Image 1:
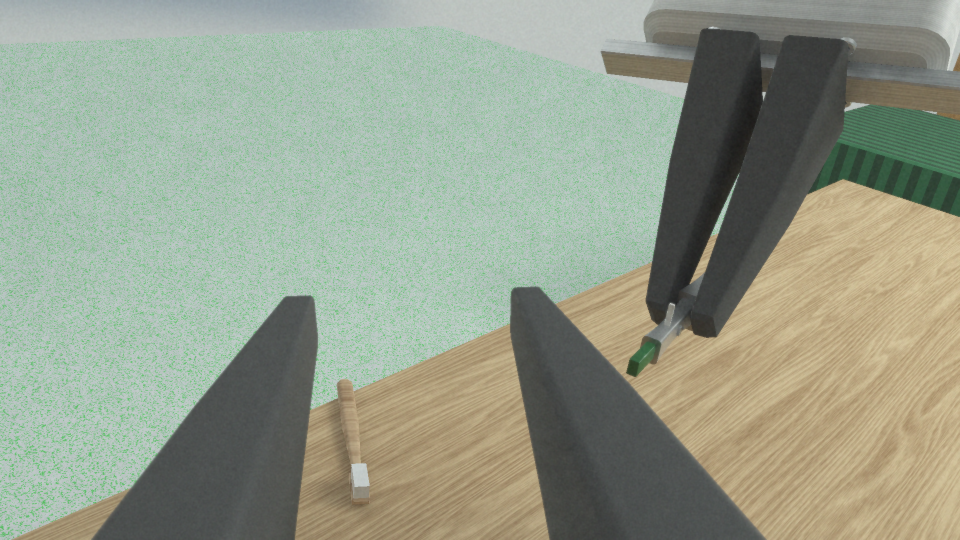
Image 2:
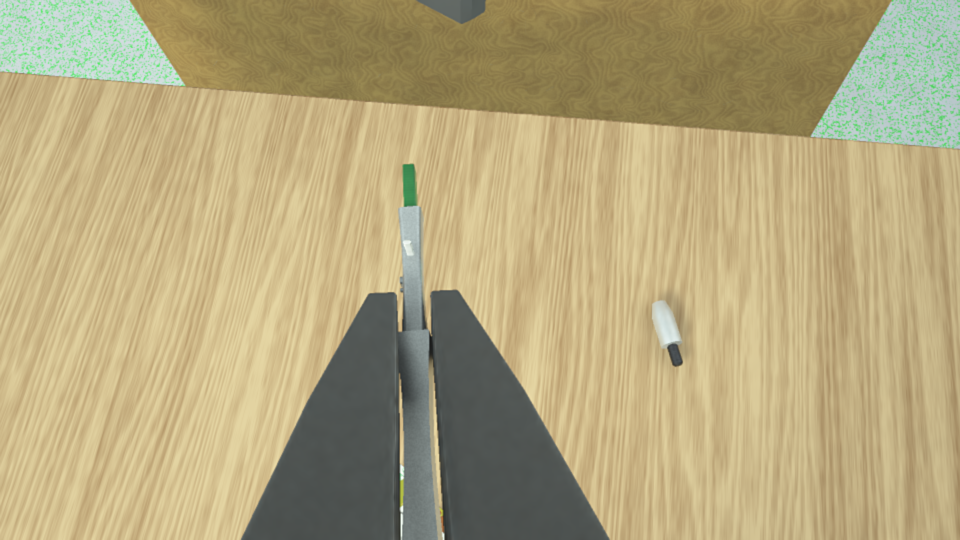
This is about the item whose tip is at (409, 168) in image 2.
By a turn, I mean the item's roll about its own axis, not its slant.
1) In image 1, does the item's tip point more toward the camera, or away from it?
Toward
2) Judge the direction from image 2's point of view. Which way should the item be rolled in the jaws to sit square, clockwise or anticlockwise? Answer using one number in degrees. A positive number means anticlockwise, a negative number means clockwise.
-7
